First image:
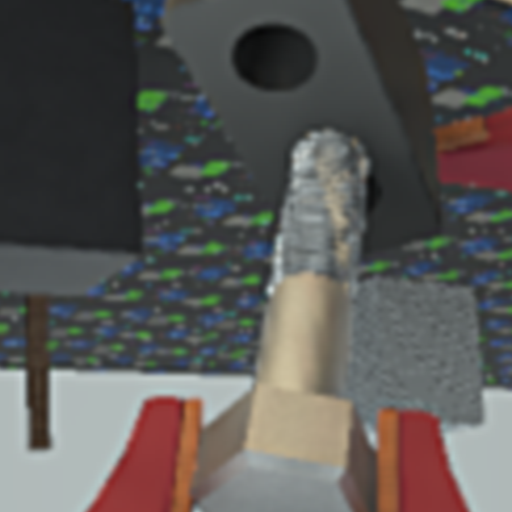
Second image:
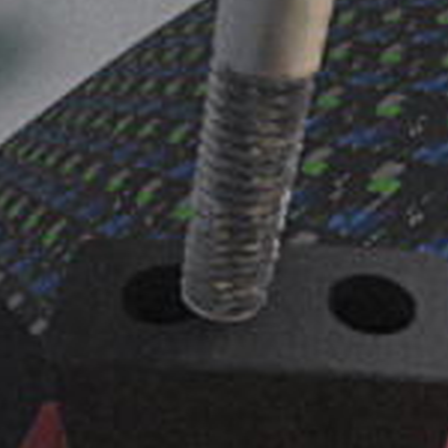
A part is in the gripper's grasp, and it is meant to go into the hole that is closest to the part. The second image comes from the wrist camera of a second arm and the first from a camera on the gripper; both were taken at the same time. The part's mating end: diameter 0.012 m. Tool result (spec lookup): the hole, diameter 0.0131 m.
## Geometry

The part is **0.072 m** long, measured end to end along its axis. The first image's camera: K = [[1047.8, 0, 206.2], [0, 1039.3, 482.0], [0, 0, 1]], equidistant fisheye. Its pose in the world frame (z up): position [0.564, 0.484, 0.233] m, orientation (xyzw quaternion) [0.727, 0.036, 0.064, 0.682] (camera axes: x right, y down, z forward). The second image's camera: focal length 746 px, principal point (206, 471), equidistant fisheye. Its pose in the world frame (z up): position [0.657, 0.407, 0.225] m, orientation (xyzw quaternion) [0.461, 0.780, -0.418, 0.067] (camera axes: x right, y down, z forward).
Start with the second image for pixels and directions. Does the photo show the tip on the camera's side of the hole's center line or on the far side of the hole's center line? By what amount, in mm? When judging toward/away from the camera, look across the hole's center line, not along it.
camera's side, 1.9 mm
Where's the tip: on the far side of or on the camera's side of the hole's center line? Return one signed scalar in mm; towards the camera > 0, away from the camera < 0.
1.9
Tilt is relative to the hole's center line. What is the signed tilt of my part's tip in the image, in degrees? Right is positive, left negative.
-7.8°
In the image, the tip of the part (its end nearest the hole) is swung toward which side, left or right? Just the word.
left
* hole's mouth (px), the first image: (342, 192)
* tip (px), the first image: (330, 159)
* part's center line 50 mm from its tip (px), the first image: (301, 377)
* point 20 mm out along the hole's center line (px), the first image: (341, 278)
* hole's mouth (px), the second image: (165, 293)
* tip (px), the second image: (222, 295)
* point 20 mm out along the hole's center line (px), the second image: (156, 175)
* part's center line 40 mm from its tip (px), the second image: (271, 26)
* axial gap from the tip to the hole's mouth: 0.9 mm
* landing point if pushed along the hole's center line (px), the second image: (222, 299)
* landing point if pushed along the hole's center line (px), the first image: (330, 156)
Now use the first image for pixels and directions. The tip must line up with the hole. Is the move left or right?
right
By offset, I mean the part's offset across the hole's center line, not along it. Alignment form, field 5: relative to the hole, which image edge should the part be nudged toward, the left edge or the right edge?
Right edge
